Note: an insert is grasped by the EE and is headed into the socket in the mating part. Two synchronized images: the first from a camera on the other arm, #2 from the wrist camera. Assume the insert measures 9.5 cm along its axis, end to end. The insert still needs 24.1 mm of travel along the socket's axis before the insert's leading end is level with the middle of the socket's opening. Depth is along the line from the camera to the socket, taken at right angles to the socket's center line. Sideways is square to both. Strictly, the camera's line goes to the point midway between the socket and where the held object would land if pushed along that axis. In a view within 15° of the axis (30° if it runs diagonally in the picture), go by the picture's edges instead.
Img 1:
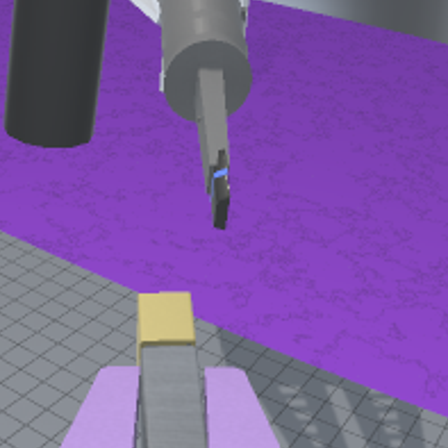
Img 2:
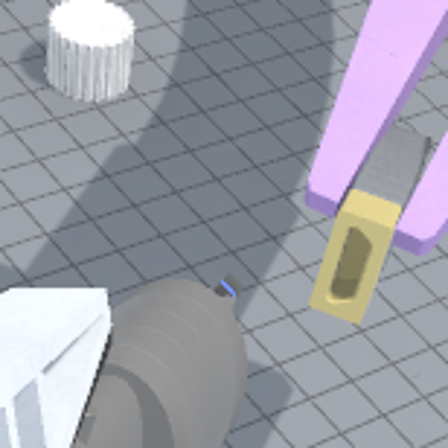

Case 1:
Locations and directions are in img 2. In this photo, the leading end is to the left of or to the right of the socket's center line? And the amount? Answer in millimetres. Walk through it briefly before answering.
Leading end at (226, 310), socket at (349, 268)
Gap along the axis ≈ 24.1 mm
Pushed straight in, it lands at (269, 240)
Its miss has a component of 83.8 px to the left
Scale that way ≈ 7.32 px/mm
Offset = 83.8 / 7.32 = 11.4 mm
So: Left, 11.4 mm
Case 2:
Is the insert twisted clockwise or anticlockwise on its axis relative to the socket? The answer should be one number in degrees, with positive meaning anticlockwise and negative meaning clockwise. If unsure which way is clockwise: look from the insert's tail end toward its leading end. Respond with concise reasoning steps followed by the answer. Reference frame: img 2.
Across its leading end, its midline runs from (218, 307) to (234, 314)
Matched to the socket, that would run from (217, 307) to (234, 313)
So it's rolled about 1° clockwise
So: -1
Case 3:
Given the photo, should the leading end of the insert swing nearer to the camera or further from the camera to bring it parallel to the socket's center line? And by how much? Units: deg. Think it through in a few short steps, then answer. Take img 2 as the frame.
If it were straight, the insert would be seen about 28° from end-on
It's seen about 19° from end-on
Its tail end leans 28 - 19 = 9° nearer to the camera, so its leading end points further from the camera
So: Nearer, 9°
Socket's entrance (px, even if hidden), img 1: (162, 325)
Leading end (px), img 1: (221, 214)
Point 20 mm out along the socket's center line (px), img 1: (155, 231)
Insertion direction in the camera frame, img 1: [0.07, 0.62, -0.79]
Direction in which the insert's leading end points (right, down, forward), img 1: [0.05, 0.75, -0.66]
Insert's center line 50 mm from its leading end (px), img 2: (120, 431)
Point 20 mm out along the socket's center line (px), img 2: (320, 327)
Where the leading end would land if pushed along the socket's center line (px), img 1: (239, 324)
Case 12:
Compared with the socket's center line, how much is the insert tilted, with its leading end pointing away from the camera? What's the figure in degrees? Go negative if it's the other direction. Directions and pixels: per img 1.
+10
